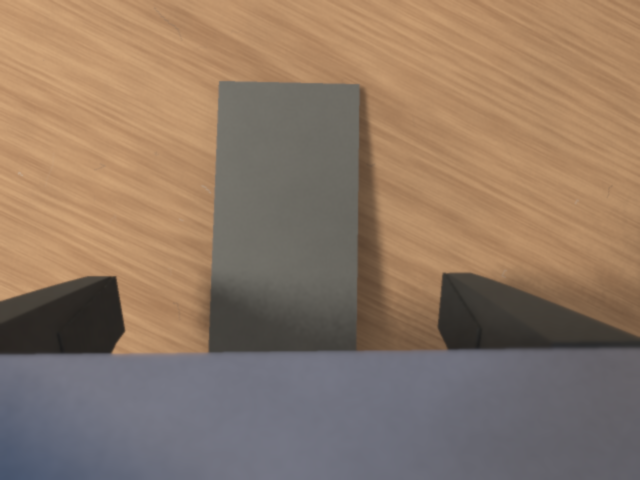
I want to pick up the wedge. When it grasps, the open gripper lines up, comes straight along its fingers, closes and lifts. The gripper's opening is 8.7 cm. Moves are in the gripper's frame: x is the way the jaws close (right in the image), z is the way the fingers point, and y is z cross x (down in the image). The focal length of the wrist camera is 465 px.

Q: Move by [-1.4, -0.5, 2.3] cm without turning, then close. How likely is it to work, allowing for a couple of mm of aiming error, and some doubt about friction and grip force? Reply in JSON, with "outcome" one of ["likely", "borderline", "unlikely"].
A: {"outcome": "likely"}
